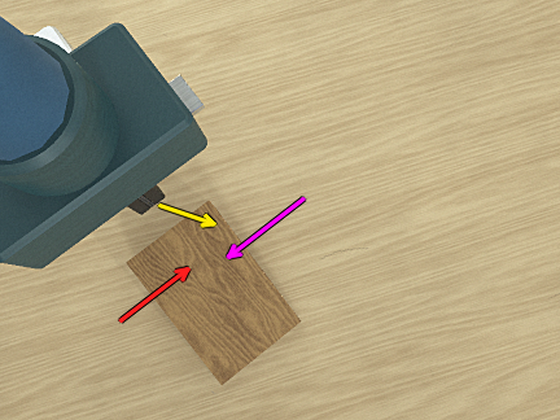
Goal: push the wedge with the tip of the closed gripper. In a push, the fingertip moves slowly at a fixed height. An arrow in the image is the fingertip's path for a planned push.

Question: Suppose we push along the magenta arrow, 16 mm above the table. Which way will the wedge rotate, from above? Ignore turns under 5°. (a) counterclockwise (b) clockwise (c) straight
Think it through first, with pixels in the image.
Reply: The push goes from (303, 199) to (229, 256).
In the image, it goes mostly left.
The center of mass is at (204, 276).
The push's line passes through the center of mass.
Pushing left, through the center of mass, slides it with almost no turn.
Answer: c
